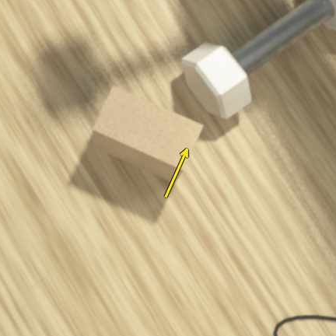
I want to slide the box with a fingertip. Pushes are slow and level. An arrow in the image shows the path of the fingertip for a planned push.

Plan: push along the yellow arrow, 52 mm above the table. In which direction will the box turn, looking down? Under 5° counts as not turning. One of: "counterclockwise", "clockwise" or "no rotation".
counterclockwise
